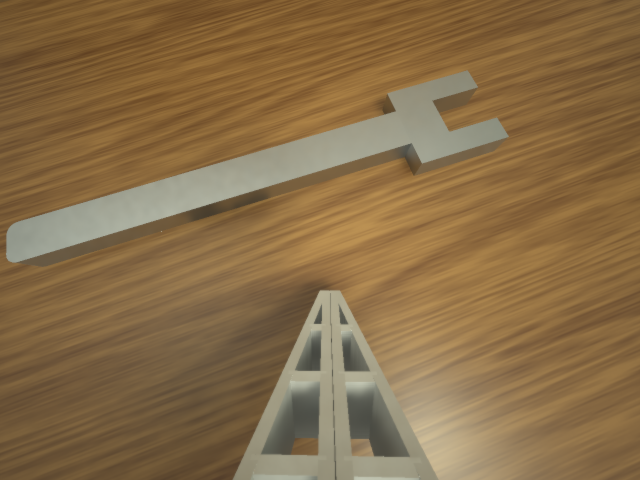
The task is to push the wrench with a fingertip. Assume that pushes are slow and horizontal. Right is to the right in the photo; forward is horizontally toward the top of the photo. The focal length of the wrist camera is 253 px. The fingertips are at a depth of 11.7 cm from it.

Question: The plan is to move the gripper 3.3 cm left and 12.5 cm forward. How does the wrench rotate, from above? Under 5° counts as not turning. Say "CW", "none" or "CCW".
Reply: CCW
